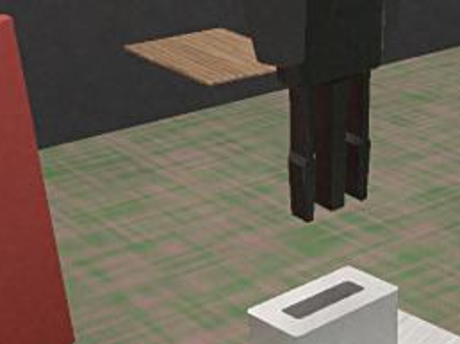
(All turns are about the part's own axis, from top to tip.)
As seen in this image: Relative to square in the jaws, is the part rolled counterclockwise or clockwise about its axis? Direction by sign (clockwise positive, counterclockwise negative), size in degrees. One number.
10

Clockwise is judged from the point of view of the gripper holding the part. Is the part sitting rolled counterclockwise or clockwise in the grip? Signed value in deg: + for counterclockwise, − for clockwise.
-10

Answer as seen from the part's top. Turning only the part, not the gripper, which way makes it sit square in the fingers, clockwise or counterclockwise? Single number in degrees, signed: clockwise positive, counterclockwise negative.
-10

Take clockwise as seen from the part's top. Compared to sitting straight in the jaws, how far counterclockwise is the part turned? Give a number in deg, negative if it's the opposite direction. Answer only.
-10
